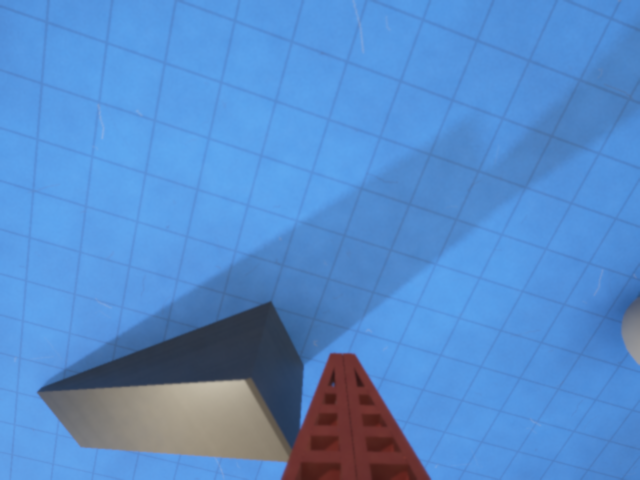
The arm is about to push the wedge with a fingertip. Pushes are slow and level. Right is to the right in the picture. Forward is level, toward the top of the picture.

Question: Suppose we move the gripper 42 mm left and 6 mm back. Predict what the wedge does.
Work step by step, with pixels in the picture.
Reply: The push goes from [342, 359] to [219, 372].
In the picture, it goes mostly left.
The center of mass is at [192, 390]. Projected to the push's height, it's at [182, 411].
The push's line passes above the center of mass.
Pushing left, above the center of mass, turns it counterclockwise.
Answer: It slides, and turns counterclockwise by about 10° (seen from above).

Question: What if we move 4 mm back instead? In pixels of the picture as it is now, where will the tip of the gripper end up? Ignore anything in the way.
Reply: [341, 370]

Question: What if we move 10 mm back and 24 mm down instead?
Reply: [338, 343]

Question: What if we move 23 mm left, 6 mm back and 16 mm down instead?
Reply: [279, 347]

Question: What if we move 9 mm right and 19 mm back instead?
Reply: [365, 404]

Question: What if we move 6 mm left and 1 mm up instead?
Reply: [323, 360]

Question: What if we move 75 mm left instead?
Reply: [119, 359]
